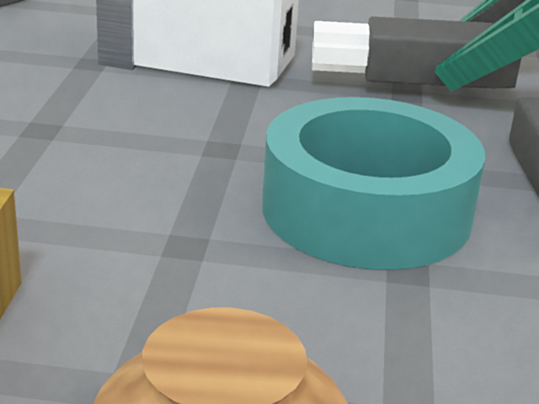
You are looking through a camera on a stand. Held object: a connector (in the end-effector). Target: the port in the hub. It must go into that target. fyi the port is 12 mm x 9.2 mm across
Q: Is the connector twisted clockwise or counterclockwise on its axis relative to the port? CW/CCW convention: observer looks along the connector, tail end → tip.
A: Counterclockwise
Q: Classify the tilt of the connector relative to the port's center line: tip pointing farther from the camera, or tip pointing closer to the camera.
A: Closer
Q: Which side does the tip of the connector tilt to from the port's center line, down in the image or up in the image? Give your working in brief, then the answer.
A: Tip at (313, 45)
30 mm back along its center line: (421, 51)
If it were straight, that would be at (421, 62)
The difference has a component of 10.2 px up in the image
At about 3.72 px/mm, that's 10.2 / 3.72 = 2.7 mm
Its tail end leans asin(2.7 / 30) = 5° that way, so its tip points down in the image
Answer: Down
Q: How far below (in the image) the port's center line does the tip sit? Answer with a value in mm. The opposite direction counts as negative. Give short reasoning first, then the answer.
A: Tip at (313, 45), port at (287, 30)
Gap along the axis ≈ 7.9 mm
Pushed straight in, it lands at (285, 41)
Its miss has a component of 11.4 px down in the image
Scale that way ≈ 3.65 px/mm
Offset = 11.4 / 3.65 = 3.1 mm
Answer: 3.1
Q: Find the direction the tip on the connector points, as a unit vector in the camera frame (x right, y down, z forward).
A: [-1.00, -0.06, 0.01]
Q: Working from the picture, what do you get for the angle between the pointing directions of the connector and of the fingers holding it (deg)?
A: 47
